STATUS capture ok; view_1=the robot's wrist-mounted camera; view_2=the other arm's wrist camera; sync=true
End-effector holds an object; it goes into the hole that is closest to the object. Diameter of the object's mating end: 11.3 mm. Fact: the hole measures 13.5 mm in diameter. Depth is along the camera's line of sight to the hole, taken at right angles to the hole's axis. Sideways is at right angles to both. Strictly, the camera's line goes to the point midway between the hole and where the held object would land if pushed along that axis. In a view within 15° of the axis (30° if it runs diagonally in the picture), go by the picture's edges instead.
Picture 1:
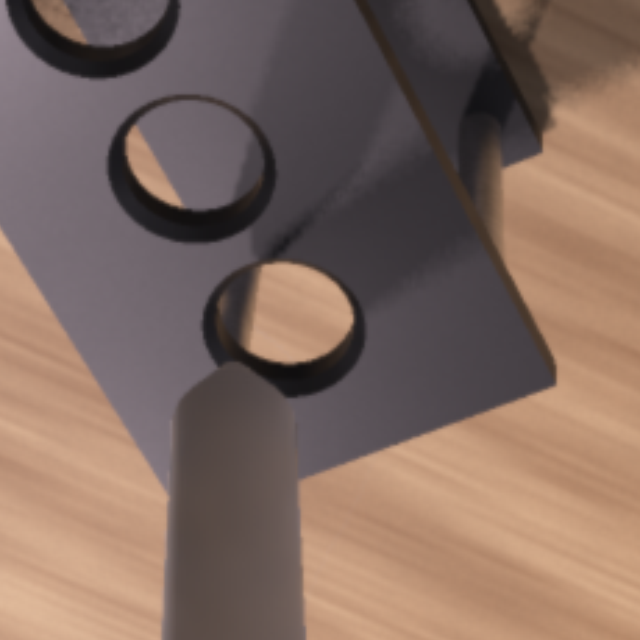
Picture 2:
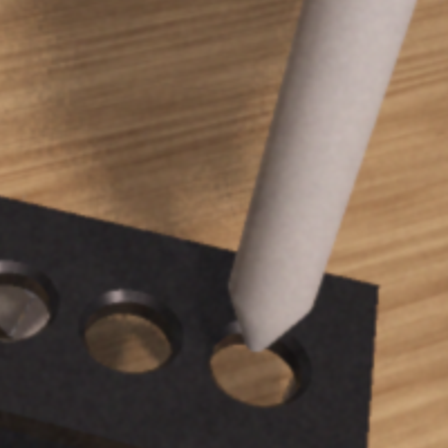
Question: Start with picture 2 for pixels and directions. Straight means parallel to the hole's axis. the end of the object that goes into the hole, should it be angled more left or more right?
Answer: left
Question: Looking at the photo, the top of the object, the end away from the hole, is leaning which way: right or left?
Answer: left
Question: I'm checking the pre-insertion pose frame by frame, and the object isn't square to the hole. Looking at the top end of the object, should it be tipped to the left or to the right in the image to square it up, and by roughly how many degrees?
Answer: To the right, about 3°
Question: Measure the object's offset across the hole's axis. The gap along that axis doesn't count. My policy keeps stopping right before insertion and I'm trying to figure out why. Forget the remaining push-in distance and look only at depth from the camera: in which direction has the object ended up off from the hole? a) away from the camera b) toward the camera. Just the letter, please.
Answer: b
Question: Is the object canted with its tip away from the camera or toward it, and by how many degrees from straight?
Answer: Tip toward the camera, 6°
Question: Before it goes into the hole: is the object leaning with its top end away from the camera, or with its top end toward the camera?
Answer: away
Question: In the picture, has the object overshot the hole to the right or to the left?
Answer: It has overshot to the left.
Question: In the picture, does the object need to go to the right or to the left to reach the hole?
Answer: It needs to go to the right.
